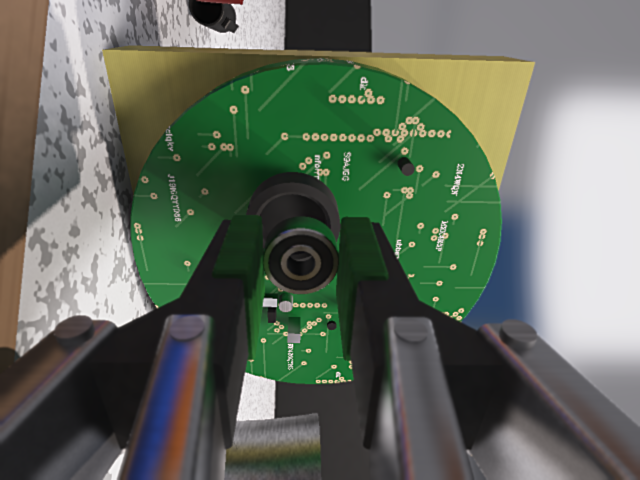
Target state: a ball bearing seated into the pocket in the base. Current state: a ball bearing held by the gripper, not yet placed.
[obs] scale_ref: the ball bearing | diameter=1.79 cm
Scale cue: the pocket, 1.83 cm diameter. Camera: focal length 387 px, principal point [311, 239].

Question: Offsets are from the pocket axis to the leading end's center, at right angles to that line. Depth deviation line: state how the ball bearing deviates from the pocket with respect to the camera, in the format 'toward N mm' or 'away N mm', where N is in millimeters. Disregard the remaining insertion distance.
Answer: away 1.3 mm

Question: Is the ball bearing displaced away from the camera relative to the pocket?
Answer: Yes

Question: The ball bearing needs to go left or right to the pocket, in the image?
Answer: Left

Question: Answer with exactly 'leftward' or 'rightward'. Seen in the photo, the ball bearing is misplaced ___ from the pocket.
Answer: rightward
